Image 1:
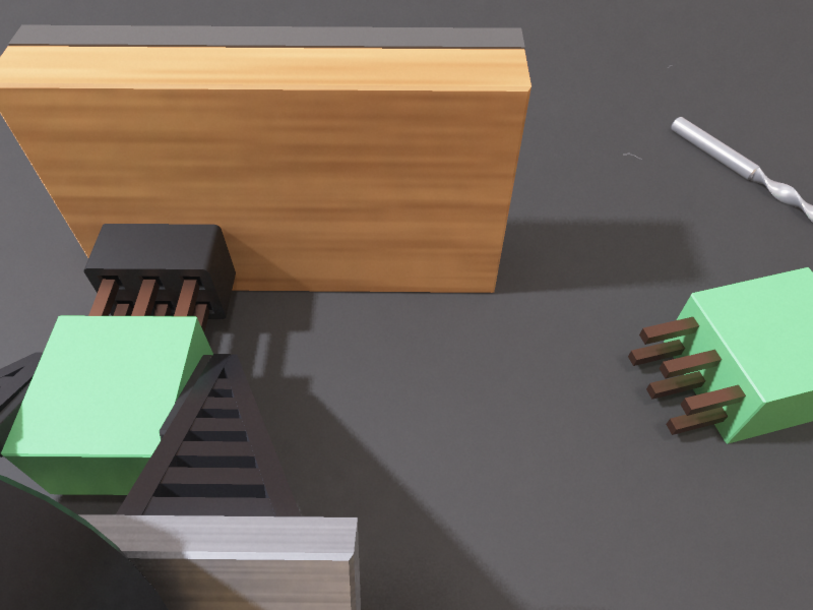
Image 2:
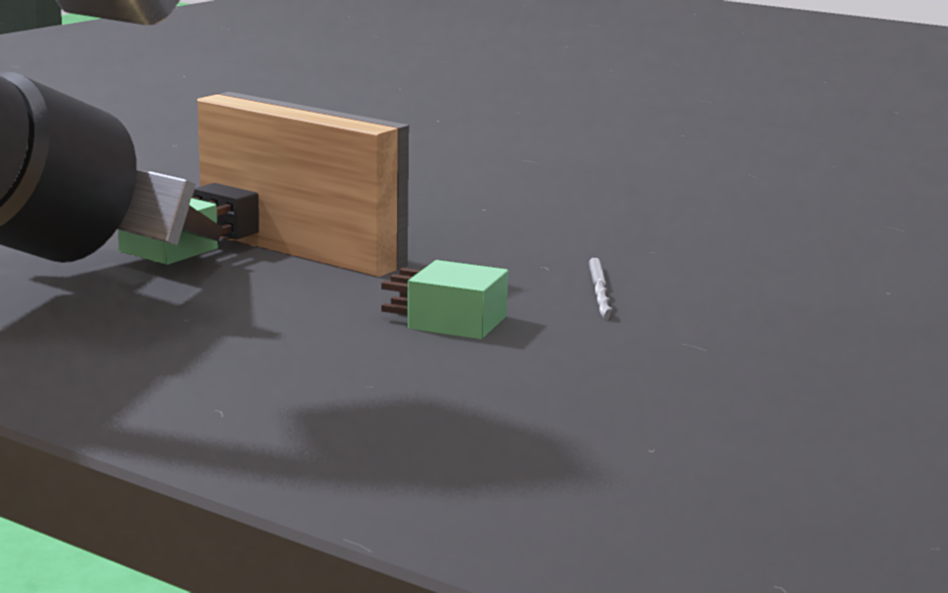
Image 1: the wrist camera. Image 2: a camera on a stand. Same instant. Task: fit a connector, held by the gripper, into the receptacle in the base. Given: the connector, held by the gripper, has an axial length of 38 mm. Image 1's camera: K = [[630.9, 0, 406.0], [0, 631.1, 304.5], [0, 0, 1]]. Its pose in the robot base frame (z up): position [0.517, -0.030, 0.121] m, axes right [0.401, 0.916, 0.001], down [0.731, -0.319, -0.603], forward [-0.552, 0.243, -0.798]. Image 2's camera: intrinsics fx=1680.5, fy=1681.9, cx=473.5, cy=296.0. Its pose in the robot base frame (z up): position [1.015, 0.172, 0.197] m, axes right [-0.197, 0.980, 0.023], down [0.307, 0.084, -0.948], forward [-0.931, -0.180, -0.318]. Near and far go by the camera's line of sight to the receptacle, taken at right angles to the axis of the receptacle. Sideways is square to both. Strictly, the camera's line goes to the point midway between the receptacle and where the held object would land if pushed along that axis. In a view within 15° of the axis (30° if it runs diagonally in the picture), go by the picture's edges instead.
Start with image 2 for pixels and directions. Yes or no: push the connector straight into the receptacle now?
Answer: Yes. It's lined up and straight, so slide it straight in.
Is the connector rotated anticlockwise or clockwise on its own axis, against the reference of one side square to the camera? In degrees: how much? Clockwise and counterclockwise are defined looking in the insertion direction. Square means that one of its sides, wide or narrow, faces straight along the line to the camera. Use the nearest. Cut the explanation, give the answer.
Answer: Clockwise, 22°
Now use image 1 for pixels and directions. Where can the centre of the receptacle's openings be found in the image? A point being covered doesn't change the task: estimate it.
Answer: [158, 295]
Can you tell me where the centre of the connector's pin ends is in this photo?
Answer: [157, 295]
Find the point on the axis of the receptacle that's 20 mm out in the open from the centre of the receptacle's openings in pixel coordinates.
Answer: [131, 381]
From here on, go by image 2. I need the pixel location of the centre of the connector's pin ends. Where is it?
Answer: [213, 214]
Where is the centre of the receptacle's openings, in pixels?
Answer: [214, 214]
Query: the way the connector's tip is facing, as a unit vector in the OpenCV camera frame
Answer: [0.58, -0.25, 0.78]
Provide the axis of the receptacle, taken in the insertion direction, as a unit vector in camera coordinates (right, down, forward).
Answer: [0.58, -0.25, 0.78]
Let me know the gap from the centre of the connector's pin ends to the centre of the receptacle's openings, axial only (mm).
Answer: 0.2 mm
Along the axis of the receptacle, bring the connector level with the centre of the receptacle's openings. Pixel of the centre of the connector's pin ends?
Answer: [214, 214]
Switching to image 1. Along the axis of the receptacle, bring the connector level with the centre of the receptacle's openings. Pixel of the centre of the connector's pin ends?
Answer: [158, 295]
